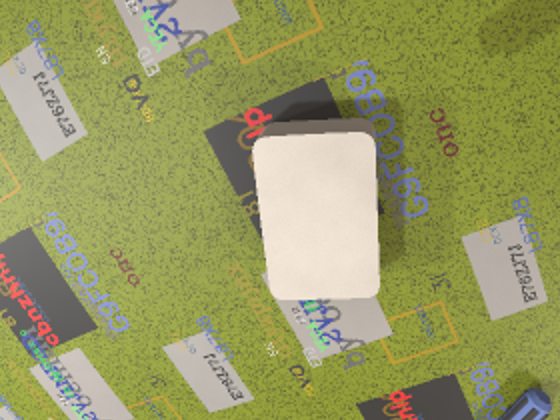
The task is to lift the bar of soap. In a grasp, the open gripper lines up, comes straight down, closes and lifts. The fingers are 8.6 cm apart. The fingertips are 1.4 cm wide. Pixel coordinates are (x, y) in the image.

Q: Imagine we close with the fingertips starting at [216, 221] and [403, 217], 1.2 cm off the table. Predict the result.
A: It's held firmly, and lifts cleanly.
